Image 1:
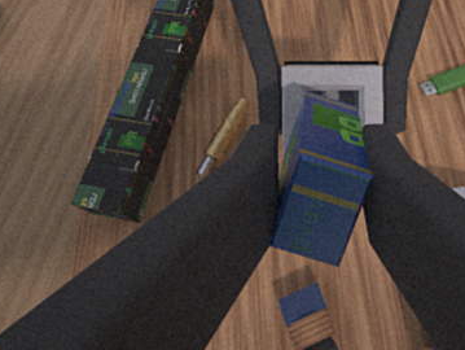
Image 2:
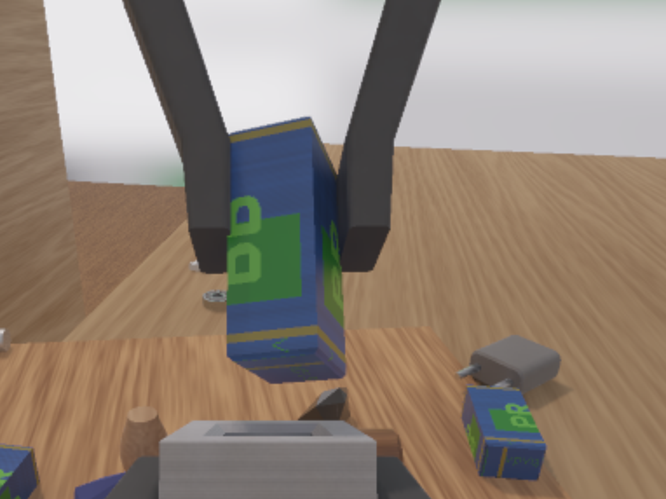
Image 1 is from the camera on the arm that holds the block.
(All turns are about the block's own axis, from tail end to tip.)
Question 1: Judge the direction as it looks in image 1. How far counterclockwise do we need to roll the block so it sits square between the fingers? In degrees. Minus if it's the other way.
19
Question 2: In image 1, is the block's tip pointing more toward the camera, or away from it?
away
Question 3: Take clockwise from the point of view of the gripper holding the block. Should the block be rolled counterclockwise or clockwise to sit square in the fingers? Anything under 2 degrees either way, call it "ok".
counterclockwise
